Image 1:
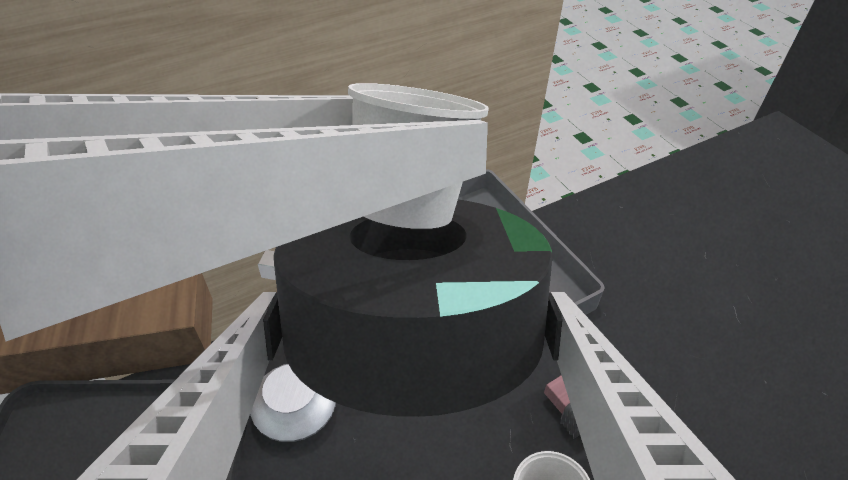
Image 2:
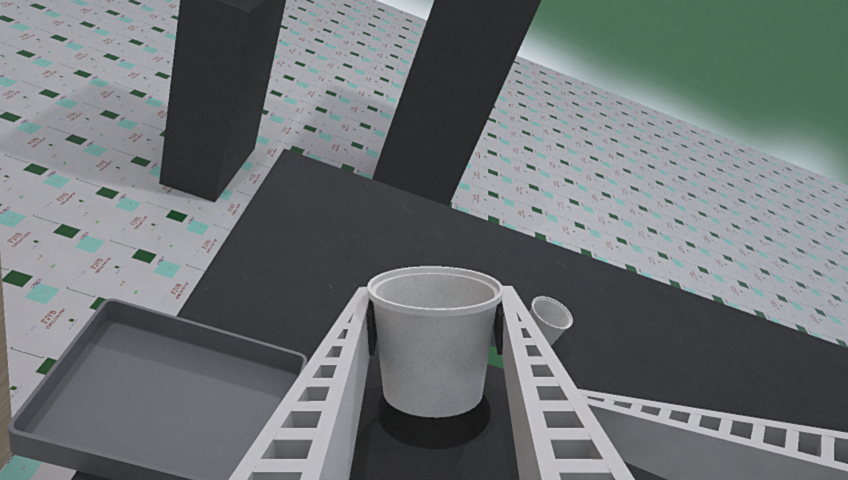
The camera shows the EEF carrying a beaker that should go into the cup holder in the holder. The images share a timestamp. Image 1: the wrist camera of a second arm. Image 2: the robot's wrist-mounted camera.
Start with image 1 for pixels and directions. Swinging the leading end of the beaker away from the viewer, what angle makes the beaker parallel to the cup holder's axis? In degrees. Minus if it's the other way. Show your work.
If it were straight, the beaker would be seen about 68° from end-on
It's seen about 72° from end-on
Its back end leans 72 - 68 = 4° away from the viewer, so its leading end points toward the viewer
Final answer: 4
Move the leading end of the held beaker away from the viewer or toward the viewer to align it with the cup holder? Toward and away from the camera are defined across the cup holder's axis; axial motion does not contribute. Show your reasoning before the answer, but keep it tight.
Image 1: leading end at (402, 210), cup holder at (408, 234)
Image 2: leading end at (432, 391), cup holder at (433, 408)
Let g be the gap along the axis, d the offset away from image 1's camera, and s the offset to the right in image 1
s ≈ -1.8 mm
In image 1 it looks 7.7 mm out along the axis: 0.91 g + 0.41 d = 7.7
In image 2 it looks -0.3 mm across the axis (right is positive): -0.87 d + 0.49 s = -0.3
Solving: g = 8.8 mm, d = -0.7 mm
Final answer: Away
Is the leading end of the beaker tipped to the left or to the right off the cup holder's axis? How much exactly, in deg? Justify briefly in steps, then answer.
Leading end at (402, 210)
30 mm back along its center line: (415, 118)
If it were straight, that would be at (401, 118)
The difference has a component of 15.0 px to the right
At about 3.27 px/mm, that's 15.0 / 3.27 = 4.6 mm
Its back end leans asin(4.6 / 30) = 9° that way, so its leading end points to the left
Final answer: 9° left
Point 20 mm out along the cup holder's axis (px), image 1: (407, 176)
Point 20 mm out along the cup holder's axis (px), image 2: (433, 359)
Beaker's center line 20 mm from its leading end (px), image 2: (434, 335)
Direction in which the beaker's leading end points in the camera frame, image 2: [-0.02, 0.97, 0.24]
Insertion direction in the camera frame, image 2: [0.00, 0.92, 0.40]
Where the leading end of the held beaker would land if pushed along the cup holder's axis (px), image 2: (432, 412)
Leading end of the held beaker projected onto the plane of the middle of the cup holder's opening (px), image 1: (402, 235)
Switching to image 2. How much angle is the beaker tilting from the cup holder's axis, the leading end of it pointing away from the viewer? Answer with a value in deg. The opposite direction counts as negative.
-9
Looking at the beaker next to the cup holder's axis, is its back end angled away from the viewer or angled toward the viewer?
Away
